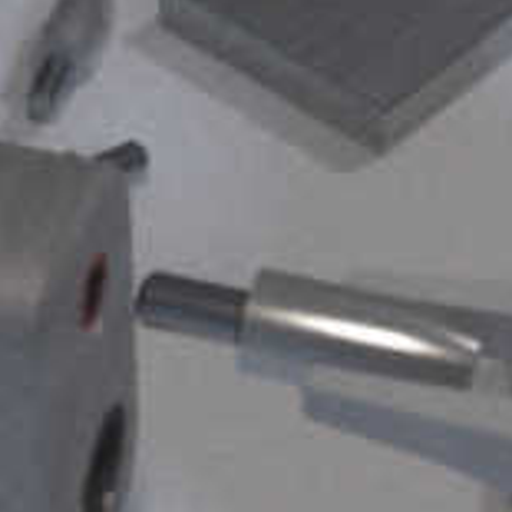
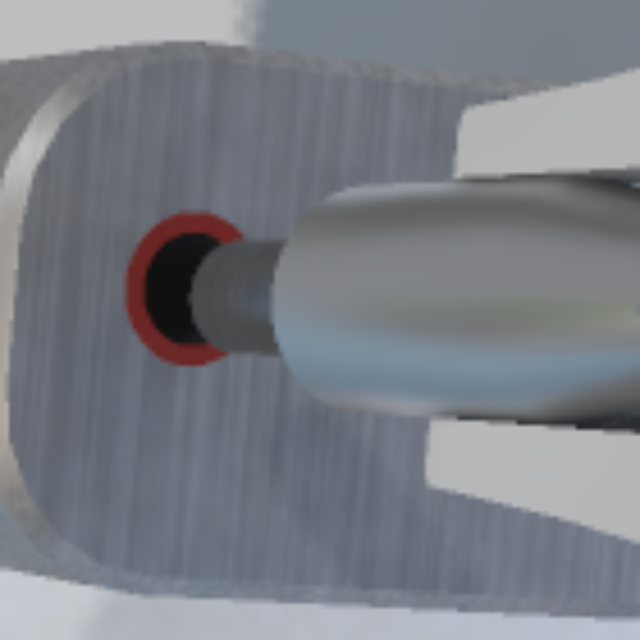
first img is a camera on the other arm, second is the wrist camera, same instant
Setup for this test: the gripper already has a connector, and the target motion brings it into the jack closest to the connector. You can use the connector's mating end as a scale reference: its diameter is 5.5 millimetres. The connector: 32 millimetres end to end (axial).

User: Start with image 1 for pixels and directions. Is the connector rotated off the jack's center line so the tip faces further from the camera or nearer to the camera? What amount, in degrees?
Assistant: 0°

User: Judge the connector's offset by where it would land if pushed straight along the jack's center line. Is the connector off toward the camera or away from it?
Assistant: toward

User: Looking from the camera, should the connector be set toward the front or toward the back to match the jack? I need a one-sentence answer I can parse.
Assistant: It should be set toward the back.
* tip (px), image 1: (141, 296)
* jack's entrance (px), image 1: (94, 290)
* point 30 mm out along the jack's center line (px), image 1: (397, 356)
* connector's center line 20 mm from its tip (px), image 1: (344, 341)
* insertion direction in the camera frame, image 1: [-0.94, -0.23, 0.27]
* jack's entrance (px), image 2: (192, 289)
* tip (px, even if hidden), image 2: (230, 297)
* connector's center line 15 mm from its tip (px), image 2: (425, 300)
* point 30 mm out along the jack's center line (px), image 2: (600, 294)
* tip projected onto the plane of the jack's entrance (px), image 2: (174, 296)
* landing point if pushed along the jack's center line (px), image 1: (92, 285)

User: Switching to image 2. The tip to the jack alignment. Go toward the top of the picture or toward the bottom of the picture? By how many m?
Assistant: 0.0004 m up
